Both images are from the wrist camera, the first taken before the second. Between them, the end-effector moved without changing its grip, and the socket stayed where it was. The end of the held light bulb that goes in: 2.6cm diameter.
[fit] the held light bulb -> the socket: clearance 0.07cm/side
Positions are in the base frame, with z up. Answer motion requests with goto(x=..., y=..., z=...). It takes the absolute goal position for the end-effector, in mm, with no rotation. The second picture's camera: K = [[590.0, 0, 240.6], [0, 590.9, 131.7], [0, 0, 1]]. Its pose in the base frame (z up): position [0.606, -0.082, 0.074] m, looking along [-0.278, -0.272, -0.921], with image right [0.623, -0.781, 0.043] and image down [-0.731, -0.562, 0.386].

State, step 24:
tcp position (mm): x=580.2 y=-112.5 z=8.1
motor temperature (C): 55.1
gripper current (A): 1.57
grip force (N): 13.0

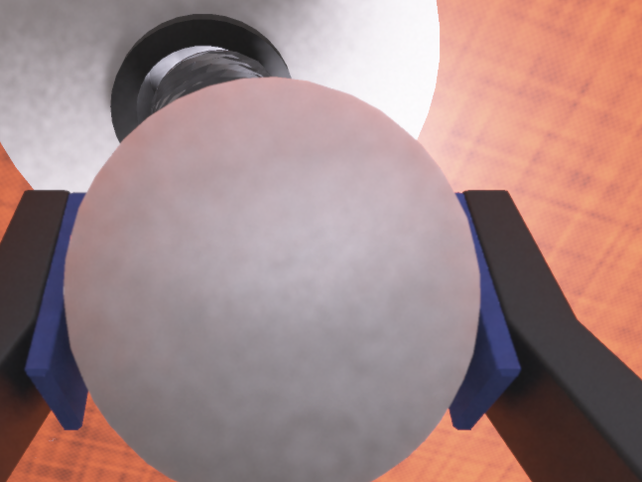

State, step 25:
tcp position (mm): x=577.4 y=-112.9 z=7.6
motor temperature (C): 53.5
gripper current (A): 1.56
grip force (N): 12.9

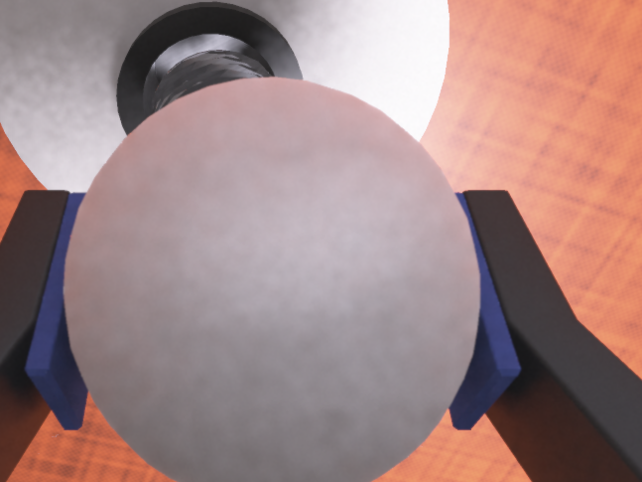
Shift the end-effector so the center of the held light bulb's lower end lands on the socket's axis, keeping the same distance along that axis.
goto(x=577.3, y=-111.8, z=7.6)
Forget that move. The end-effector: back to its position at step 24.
goto(x=580.2, y=-112.5, z=8.1)
